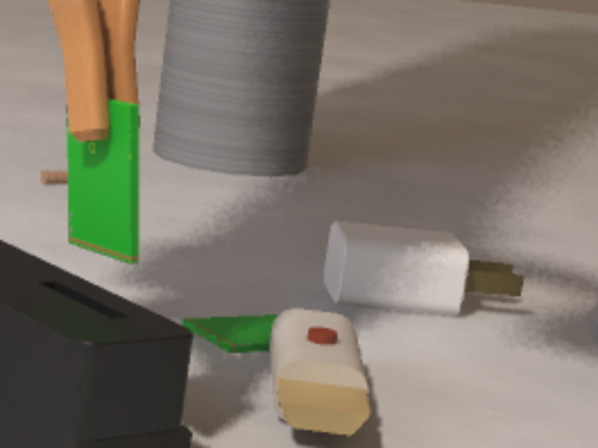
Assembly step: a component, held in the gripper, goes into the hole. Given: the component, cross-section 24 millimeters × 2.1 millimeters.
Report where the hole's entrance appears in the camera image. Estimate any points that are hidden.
[82, 299]
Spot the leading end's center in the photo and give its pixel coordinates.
[103, 253]
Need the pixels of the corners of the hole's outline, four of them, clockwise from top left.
[37, 282], [55, 281], [129, 317], [111, 318]
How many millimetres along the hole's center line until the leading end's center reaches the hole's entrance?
8 mm
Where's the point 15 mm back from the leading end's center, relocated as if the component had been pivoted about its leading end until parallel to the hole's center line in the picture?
[111, 182]
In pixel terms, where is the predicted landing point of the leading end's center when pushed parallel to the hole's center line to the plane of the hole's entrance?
[98, 291]
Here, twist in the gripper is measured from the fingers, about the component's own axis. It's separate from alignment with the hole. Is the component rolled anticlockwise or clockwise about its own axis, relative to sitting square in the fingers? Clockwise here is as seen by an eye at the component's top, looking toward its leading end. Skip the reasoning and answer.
clockwise
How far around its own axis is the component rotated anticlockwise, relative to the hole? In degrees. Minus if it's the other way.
-3
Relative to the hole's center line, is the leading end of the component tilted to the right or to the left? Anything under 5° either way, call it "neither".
right
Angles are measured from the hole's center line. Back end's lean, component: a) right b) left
b
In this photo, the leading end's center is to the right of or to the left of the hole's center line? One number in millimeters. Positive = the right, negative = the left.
3
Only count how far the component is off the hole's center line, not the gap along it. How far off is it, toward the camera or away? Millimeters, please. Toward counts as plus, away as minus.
-7 mm
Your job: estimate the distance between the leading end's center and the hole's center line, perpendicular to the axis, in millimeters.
8
